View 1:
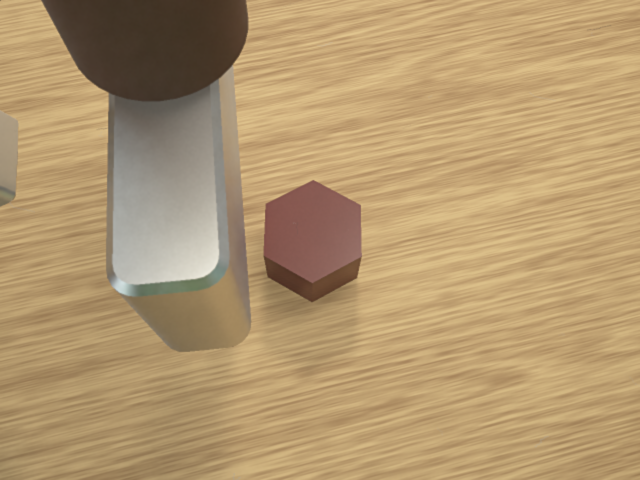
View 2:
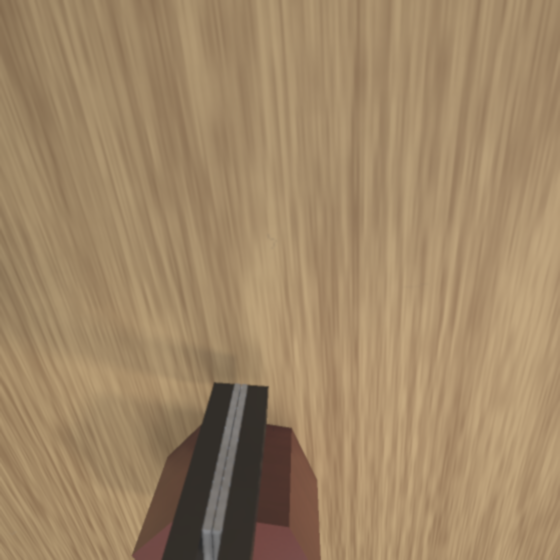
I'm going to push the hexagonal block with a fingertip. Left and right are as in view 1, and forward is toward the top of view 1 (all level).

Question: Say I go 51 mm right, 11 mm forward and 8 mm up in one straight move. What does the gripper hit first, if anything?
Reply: The hexagonal block
